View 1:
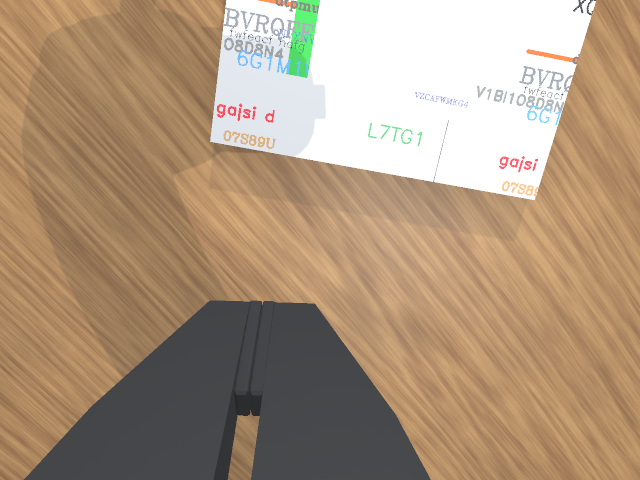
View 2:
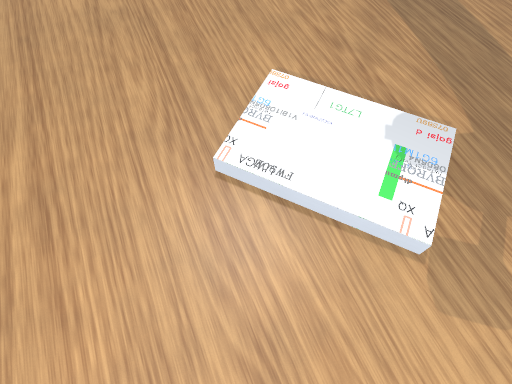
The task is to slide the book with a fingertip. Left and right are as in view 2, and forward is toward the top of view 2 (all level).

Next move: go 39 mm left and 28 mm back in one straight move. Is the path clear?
Yes.
